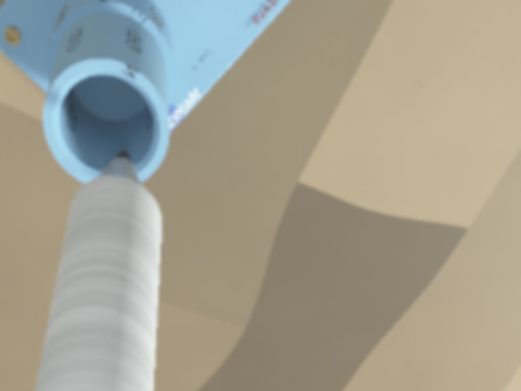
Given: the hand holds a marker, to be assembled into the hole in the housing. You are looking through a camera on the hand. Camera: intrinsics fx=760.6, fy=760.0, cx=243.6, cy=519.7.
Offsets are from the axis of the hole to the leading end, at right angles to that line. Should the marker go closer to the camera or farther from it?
Closer

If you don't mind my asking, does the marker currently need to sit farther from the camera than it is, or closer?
closer

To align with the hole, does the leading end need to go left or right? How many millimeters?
4.0 mm left

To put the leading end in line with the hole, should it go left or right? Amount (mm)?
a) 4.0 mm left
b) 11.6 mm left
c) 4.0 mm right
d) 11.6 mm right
a

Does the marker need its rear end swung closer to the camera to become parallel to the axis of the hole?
Yes

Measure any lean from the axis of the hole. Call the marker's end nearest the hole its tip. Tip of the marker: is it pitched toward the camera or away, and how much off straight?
Toward, 3.9°

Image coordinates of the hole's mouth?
[107, 128]

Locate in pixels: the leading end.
[123, 154]

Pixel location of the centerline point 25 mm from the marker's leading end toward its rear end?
[116, 217]

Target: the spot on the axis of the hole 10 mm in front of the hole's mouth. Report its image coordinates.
[105, 147]

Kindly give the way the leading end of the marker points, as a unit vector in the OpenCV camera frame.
[-0.04, -0.78, 0.62]

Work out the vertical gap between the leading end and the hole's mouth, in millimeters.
9.3

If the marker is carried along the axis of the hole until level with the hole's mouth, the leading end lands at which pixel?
[124, 137]

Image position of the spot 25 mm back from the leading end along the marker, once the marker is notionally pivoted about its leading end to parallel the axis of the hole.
[120, 209]
